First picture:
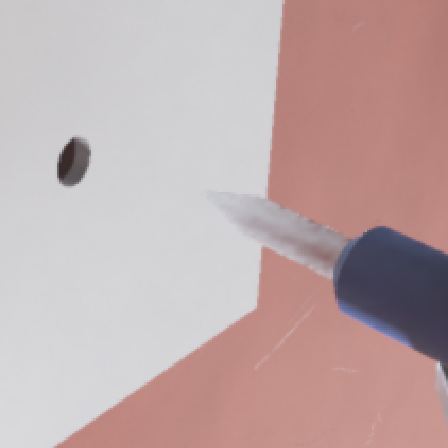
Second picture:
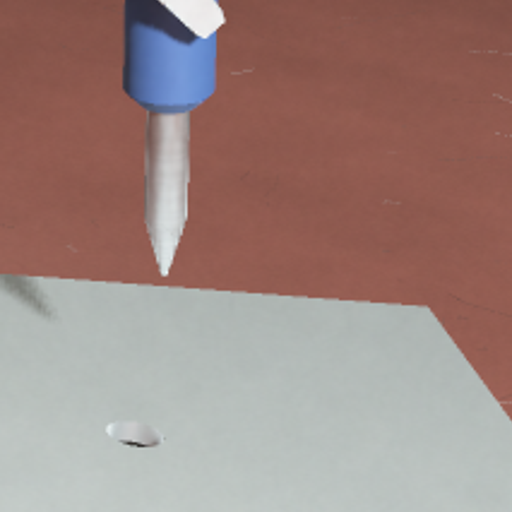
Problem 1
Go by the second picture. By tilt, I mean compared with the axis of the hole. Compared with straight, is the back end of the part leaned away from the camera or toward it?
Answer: Toward the camera

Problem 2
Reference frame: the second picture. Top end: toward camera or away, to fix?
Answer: away

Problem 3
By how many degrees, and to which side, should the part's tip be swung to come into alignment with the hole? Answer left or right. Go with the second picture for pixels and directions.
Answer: 8 degrees, left

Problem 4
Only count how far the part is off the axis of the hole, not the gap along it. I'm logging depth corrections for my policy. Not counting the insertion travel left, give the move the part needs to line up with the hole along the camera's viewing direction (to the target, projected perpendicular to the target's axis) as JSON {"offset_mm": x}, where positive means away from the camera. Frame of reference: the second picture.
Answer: {"offset_mm": -1.3}

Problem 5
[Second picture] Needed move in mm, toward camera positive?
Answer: 1.3 mm
